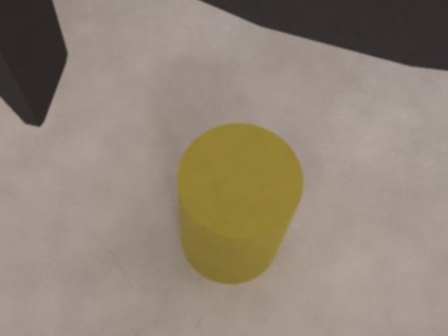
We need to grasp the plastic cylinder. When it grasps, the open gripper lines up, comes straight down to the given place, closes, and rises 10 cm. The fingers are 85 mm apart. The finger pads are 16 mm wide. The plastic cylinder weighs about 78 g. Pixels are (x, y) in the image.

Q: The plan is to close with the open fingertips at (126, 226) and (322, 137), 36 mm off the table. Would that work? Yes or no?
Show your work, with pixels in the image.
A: Way in: clear.
The fingers overlap it by 25 mm from their tips.
Width at the pads: 42 mm
Once gripped, the pads press on it about 5° from head-on.
Weight: about 78 g
Center of mass: (234, 210), 11 mm horizontally from the middle of where it's gripped
The pads can hold that.
Answer: Yes
